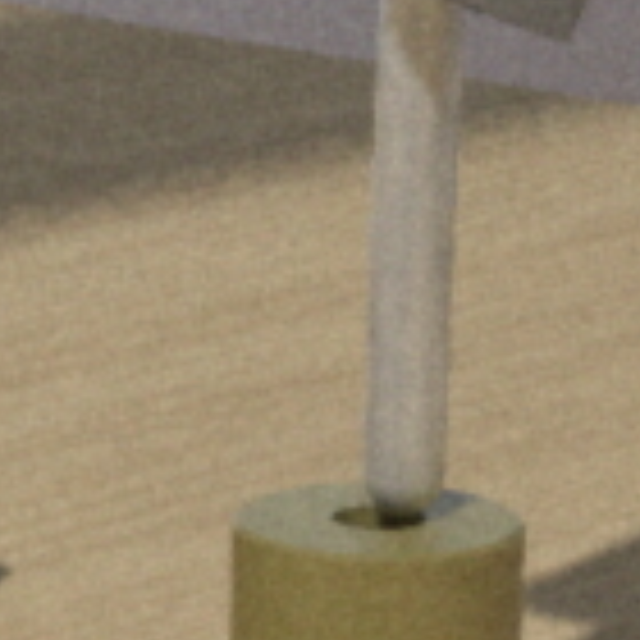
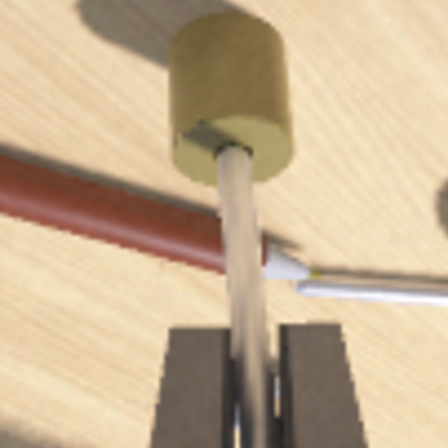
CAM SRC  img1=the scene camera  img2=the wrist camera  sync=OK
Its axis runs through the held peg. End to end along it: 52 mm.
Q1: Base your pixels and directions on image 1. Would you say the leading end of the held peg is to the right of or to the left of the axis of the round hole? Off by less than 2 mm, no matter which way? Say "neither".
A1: neither

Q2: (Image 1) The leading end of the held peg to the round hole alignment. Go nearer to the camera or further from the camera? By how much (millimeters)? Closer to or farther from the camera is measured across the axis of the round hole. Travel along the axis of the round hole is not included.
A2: 0.5 mm nearer

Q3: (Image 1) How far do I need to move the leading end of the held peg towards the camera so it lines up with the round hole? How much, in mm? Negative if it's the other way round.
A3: 0.5
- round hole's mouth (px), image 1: (379, 517)
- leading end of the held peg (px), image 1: (402, 513)
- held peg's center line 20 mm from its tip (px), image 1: (414, 197)
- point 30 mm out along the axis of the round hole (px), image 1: (391, 35)
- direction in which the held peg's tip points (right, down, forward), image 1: [-0.05, 0.95, 0.31]
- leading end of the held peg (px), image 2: (232, 150)
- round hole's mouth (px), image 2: (232, 155)
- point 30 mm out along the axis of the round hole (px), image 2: (242, 340)
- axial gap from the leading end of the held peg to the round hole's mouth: 0.2 mm
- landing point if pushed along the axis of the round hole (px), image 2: (232, 149)
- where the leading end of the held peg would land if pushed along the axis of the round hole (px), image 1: (401, 516)

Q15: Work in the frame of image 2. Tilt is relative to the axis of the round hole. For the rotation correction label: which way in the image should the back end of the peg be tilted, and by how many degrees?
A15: Left, 1.9°

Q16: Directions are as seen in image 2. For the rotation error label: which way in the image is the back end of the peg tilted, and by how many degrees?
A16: Right, 1.9°
